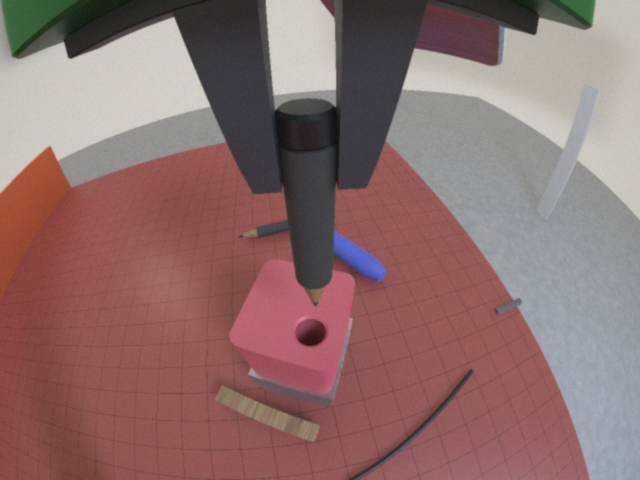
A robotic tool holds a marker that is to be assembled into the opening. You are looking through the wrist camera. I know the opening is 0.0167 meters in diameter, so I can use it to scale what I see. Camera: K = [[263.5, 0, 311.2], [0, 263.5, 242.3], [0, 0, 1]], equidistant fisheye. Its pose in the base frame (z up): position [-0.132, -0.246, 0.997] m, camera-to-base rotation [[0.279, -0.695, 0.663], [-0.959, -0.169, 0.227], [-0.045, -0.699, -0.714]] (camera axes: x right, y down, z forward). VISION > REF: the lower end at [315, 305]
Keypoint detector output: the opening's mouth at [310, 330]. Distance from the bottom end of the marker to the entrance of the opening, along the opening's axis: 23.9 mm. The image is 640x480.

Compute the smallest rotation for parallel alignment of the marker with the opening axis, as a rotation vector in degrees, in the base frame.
[-1, 2, 0]
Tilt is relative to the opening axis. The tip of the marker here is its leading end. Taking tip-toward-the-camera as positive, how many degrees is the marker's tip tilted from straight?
-2 degrees
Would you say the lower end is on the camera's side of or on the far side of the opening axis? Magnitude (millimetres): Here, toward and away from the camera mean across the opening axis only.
1.8 mm to the far side
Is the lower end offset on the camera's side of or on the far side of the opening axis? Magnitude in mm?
1.8 mm to the far side
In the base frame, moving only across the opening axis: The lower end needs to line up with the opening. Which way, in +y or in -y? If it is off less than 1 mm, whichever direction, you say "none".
+y
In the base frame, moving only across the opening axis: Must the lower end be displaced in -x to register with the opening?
yes
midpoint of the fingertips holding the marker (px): [309, 184]
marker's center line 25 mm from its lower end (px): [313, 274]
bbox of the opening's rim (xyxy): [294, 317, 325, 345]
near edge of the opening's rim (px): [311, 345]
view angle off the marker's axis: 29°
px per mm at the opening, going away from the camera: 1.7
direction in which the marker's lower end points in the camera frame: [0.04, 0.67, 0.74]
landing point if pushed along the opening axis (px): [316, 327]
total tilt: 2°
